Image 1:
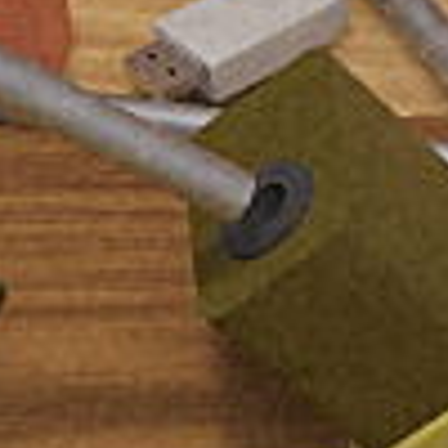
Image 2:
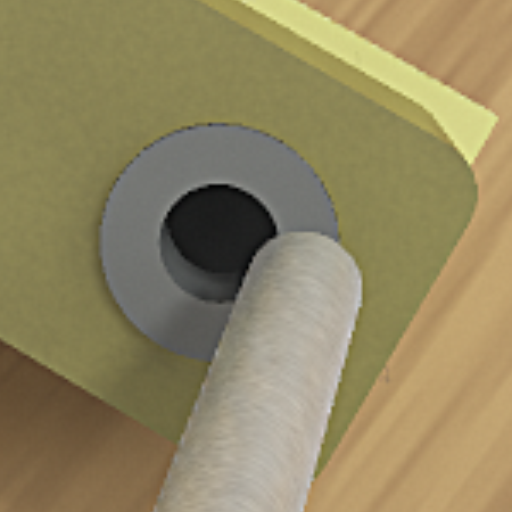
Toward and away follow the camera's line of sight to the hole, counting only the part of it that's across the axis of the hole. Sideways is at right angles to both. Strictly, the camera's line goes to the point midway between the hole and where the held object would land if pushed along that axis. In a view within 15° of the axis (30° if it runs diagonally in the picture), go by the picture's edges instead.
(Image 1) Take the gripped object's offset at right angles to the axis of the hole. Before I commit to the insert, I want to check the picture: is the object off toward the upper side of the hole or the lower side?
It's off toward the lower side in the picture.
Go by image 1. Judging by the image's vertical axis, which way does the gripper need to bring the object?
Up
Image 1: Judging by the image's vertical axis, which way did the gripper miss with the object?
Down
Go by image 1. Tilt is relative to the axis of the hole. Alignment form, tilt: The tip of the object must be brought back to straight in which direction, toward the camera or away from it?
The tip must be brought back 6° away from the camera.
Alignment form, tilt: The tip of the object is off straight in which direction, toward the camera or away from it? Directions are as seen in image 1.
The tip is off straight by 6° toward the camera.
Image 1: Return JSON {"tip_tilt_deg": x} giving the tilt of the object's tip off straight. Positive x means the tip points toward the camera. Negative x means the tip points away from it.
{"tip_tilt_deg": 6}
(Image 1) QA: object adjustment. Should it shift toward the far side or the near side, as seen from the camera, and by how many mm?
Far side, 6.7 mm
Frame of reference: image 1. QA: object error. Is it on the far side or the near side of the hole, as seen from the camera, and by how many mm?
Near side, 6.7 mm
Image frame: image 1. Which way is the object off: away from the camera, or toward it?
toward
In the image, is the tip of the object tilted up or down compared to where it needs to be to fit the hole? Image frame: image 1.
up
